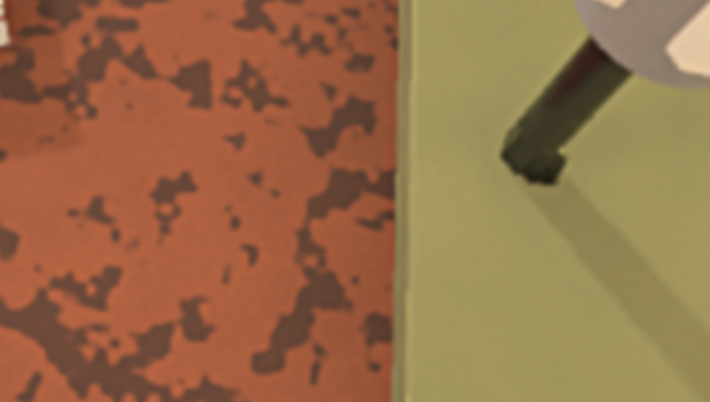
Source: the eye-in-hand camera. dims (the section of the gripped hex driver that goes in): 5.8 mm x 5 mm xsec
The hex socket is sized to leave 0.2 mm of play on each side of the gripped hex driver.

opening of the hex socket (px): [541, 161]
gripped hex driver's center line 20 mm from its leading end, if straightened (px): [557, 97]

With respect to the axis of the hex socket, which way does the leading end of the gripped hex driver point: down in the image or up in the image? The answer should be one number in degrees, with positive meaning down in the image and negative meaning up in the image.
-1

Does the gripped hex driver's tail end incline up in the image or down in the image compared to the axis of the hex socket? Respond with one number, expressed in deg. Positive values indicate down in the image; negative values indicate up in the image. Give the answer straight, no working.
1

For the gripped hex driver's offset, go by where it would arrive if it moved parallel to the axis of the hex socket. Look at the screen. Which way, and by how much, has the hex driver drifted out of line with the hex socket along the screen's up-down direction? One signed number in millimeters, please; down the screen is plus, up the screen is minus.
-0.6 mm

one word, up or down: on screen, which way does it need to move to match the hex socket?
down
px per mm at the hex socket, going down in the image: 8.4

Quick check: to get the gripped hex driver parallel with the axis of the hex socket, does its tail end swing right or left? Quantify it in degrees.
4° left

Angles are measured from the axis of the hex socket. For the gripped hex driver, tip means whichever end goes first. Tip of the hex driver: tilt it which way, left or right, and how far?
4° to the right
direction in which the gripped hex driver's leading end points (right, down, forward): [-0.12, 0.20, 0.97]
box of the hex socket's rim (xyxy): [516, 138, 566, 184]
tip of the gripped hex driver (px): [522, 153]
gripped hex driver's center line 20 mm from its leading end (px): [570, 100]
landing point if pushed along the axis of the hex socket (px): [521, 155]
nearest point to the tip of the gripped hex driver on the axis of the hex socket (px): [542, 159]

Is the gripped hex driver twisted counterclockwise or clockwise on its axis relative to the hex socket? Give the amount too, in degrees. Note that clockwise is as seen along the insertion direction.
15° counterclockwise

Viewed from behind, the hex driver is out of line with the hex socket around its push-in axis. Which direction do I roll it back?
Clockwise
